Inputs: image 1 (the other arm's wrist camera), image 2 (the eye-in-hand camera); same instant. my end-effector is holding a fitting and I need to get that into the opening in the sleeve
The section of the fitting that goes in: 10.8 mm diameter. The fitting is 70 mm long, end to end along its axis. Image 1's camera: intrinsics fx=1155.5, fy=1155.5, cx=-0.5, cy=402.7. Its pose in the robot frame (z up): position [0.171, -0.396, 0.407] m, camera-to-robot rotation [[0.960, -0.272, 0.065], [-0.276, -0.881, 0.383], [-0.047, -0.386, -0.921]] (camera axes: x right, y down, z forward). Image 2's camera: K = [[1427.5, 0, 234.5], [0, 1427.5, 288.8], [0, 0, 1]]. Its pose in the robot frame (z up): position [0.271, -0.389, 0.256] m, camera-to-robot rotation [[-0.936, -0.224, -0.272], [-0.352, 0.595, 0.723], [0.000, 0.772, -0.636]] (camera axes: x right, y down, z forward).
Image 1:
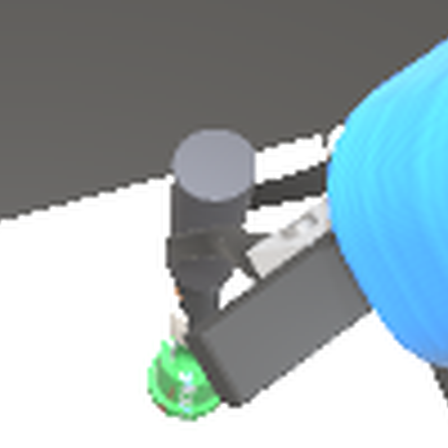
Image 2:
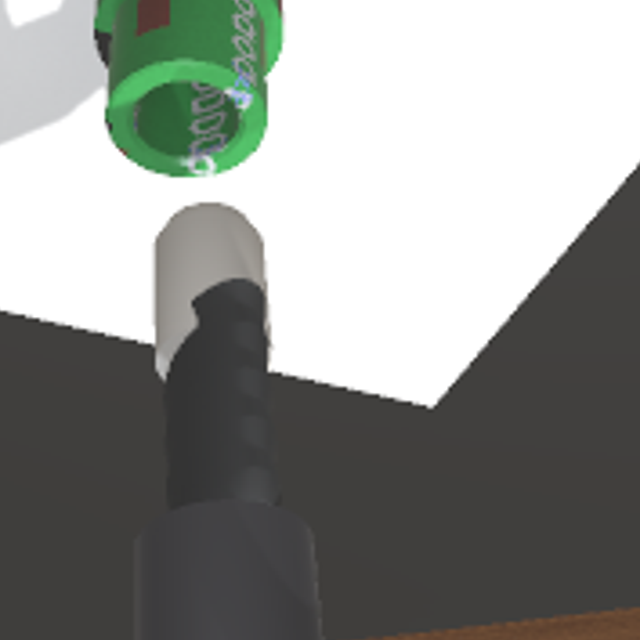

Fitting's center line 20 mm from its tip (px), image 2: x=216, y=397
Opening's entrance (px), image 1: x=194, y=352
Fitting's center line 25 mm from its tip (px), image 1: x=197, y=281
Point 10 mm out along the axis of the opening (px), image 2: x=184, y=194

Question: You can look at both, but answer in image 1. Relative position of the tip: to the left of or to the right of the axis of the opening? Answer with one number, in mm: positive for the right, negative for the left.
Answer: -2.1

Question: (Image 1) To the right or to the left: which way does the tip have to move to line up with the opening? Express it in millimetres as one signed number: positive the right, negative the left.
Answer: +2.1
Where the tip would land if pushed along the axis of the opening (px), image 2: x=209, y=129
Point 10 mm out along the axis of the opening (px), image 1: x=198, y=334
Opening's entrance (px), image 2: x=186, y=124
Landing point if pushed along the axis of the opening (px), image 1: x=184, y=355
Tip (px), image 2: x=207, y=231

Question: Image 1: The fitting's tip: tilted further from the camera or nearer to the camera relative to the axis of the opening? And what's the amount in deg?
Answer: 2° further

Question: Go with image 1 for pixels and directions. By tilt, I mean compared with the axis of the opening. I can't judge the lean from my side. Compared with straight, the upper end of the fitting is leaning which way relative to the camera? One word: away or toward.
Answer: toward
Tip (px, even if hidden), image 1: x=190, y=329

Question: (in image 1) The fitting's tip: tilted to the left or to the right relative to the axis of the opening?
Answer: Right

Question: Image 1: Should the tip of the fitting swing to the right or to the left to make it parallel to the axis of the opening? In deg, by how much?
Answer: 2° left
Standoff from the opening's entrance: 14.3 mm

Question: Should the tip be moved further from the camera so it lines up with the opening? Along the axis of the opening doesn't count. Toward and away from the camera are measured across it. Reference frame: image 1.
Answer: Yes
